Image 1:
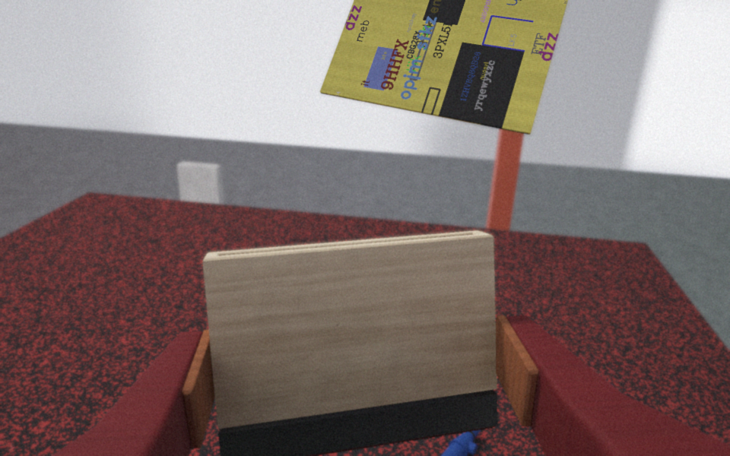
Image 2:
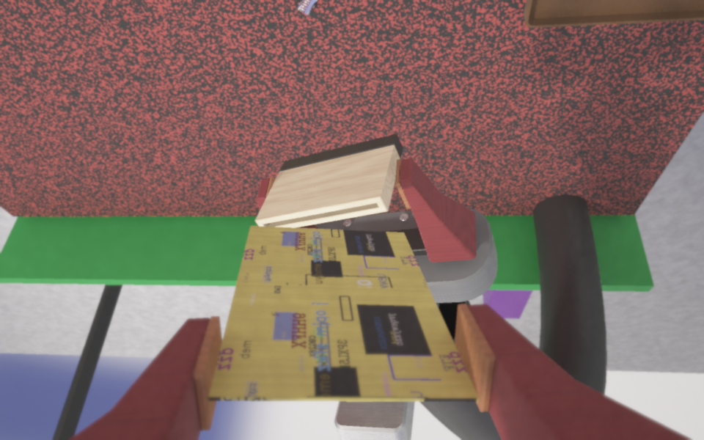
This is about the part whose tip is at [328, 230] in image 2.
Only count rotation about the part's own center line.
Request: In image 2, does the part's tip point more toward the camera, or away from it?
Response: Away

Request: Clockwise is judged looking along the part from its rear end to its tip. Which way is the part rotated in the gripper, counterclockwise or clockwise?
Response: Clockwise

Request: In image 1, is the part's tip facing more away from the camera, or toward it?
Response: Toward

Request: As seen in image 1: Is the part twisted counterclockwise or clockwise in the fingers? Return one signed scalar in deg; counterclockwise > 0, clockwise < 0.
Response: +5

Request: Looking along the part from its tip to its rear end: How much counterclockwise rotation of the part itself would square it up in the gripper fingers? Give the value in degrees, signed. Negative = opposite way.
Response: -5
